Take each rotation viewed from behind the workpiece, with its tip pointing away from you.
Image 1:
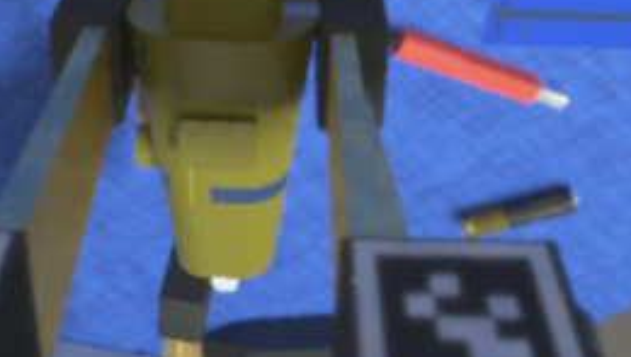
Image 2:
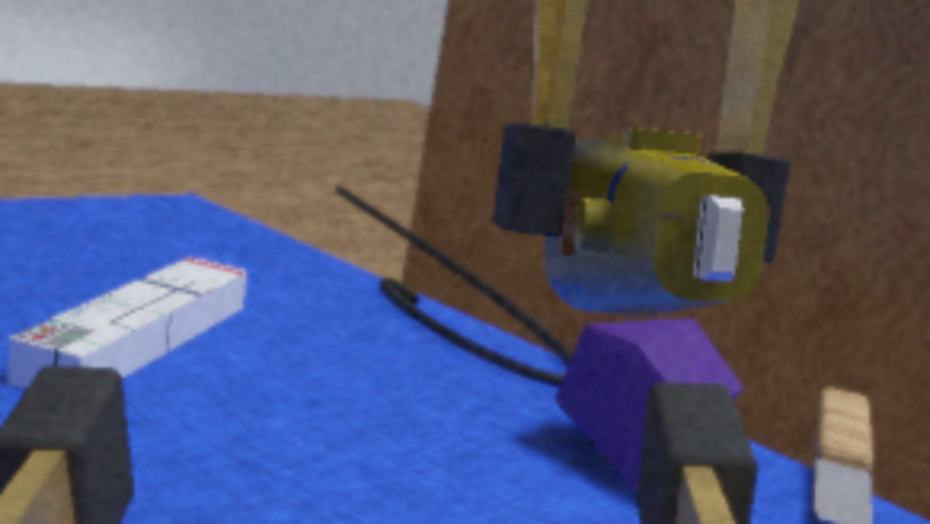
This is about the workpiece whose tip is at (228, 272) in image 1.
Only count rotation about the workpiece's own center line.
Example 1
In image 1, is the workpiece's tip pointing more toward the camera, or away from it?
away
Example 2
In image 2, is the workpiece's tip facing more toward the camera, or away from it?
toward
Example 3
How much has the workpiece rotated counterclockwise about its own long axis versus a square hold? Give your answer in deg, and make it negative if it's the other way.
-1.8
